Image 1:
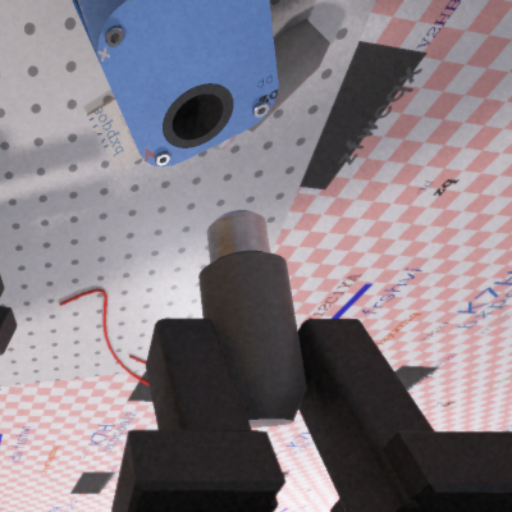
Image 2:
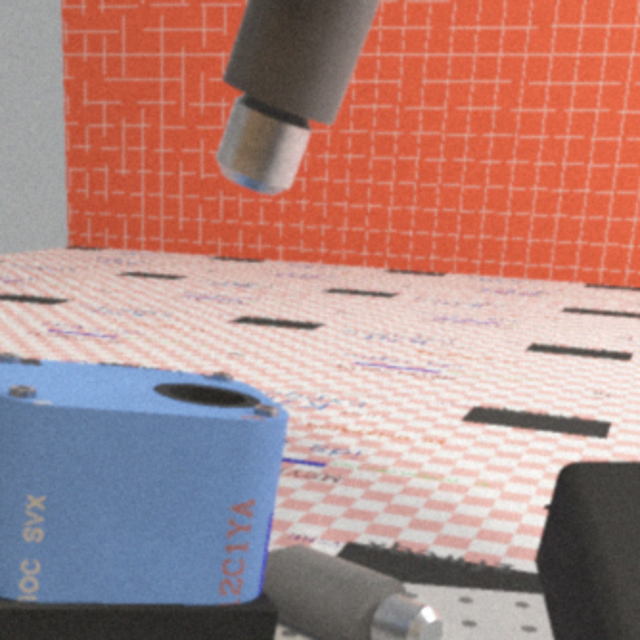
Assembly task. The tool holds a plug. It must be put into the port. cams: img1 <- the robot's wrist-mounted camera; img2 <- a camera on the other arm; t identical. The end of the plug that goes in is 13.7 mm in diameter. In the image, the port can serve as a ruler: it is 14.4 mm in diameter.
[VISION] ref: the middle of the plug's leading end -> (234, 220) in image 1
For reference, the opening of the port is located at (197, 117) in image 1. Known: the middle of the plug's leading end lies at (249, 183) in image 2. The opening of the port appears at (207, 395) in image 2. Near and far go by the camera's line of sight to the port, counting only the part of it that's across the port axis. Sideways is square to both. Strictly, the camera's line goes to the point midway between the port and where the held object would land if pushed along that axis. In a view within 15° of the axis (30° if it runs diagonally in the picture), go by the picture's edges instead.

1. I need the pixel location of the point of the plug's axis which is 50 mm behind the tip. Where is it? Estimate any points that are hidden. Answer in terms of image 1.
(260, 420)
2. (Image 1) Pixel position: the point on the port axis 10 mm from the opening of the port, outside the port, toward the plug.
(208, 140)
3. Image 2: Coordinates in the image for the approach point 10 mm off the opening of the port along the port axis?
(214, 341)
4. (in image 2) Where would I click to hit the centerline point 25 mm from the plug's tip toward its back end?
(302, 32)
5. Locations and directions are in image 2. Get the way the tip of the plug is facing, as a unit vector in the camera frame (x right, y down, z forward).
[-0.35, 0.83, 0.45]
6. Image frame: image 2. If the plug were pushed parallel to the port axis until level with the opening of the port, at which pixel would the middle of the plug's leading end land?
(220, 399)
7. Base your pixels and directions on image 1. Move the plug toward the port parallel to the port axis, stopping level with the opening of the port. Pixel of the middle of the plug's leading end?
(190, 126)
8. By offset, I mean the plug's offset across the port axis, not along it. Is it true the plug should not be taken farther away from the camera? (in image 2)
No
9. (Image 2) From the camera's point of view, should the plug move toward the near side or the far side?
Toward the far side.
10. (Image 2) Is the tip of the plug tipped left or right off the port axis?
left
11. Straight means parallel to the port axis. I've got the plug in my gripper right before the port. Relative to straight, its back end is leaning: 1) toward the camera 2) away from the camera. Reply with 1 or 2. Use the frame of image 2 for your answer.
1
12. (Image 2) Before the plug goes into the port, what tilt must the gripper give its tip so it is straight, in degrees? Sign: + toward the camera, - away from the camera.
+11°
